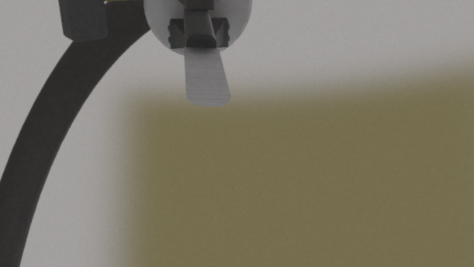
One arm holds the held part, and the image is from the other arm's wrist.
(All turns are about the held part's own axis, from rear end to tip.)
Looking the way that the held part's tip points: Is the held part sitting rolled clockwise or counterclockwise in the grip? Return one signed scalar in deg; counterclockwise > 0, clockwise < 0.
+4
